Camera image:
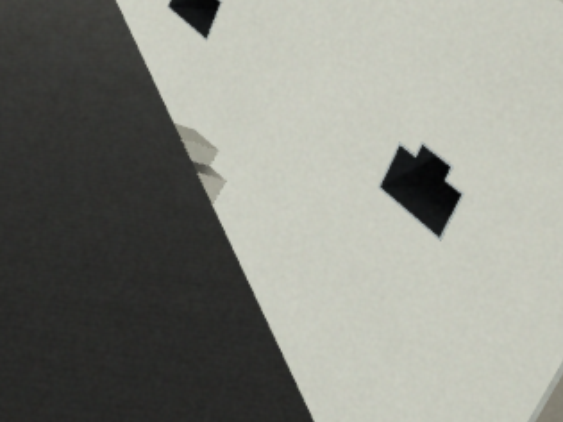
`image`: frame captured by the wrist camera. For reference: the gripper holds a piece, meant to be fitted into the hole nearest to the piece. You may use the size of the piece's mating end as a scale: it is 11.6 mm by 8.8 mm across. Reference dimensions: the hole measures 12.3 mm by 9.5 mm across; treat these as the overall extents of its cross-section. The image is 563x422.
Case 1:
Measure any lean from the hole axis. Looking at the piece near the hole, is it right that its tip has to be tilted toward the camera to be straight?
Yes
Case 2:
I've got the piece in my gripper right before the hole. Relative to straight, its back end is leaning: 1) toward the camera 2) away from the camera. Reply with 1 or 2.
1
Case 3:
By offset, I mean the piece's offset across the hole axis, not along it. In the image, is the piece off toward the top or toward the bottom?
Top
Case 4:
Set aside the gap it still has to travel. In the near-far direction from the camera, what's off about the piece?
It's too near the camera.
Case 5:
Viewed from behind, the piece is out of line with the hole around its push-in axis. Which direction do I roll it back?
Clockwise
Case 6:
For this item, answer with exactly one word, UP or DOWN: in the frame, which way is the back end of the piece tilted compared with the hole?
UP
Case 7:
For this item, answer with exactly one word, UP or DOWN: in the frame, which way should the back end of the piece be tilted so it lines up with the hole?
DOWN
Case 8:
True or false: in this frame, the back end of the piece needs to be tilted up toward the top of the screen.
False
